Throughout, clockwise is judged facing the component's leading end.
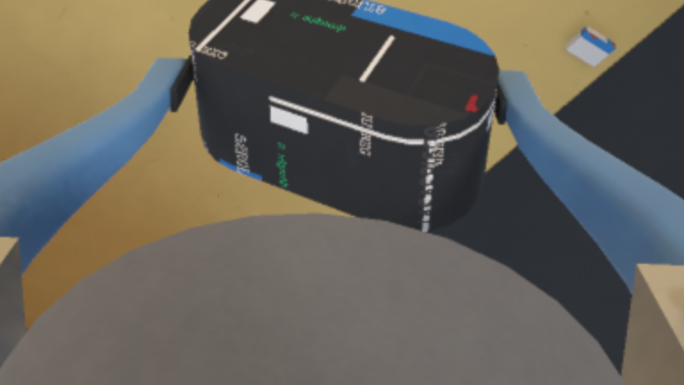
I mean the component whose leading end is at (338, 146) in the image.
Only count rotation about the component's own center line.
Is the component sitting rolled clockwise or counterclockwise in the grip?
counterclockwise
